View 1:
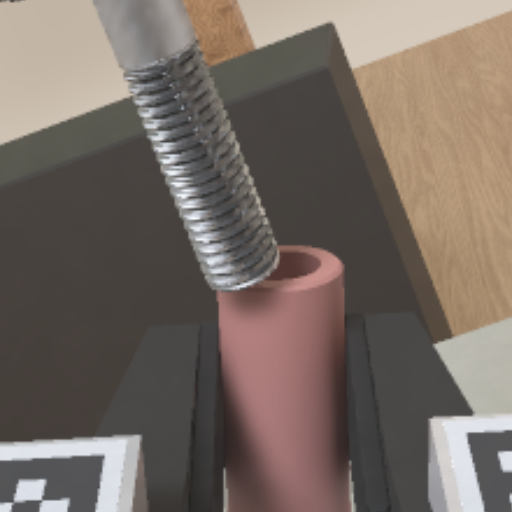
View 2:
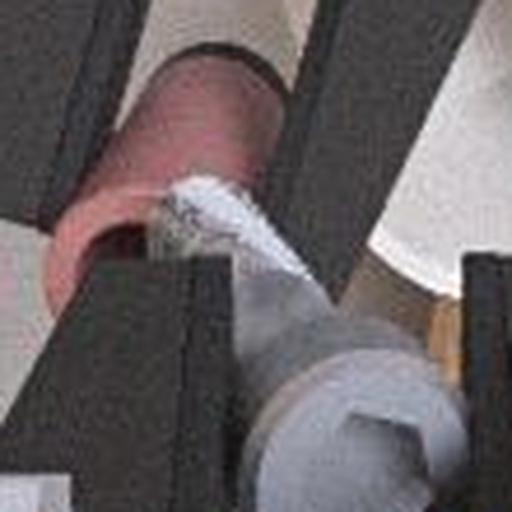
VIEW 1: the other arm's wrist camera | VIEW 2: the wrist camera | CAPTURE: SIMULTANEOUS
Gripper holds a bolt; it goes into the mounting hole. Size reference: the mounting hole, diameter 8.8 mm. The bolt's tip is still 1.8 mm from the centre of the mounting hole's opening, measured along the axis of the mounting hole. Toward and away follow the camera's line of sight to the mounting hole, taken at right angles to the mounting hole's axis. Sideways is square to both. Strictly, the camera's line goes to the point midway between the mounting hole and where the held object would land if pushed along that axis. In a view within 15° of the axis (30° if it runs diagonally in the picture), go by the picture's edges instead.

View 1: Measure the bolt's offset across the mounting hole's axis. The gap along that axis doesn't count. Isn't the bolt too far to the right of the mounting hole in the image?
No

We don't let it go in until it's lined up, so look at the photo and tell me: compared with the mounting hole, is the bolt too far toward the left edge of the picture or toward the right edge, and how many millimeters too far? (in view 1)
Toward the left edge, 3.7 mm

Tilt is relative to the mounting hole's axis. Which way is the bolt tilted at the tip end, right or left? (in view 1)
Right

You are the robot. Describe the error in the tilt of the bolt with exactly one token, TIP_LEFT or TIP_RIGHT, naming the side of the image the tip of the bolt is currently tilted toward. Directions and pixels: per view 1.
TIP_RIGHT

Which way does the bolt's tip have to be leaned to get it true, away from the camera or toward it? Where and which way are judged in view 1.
Toward

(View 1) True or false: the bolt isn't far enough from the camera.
True

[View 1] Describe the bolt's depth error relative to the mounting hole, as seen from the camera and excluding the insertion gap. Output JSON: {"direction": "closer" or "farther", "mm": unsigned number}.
{"direction": "closer", "mm": 5.6}
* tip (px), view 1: (244, 269)
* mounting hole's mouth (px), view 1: (280, 265)
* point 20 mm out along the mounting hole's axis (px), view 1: (272, 78)
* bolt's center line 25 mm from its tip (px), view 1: (157, 49)
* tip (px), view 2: (200, 229)
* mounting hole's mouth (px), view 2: (136, 281)
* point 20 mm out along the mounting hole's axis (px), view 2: (71, 411)
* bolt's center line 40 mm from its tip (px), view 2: (326, 421)
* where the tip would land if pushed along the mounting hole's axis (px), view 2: (204, 220)
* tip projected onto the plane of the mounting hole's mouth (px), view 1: (245, 286)

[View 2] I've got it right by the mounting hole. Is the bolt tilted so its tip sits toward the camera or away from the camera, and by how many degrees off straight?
Tip away from the camera, 15°

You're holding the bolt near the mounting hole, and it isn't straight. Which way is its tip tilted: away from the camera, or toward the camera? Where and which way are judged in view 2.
away
